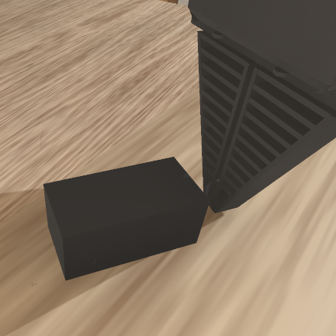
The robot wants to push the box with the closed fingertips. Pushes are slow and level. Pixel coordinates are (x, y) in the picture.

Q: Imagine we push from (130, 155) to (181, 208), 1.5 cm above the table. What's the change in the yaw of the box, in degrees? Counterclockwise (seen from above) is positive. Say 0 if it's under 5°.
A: -43
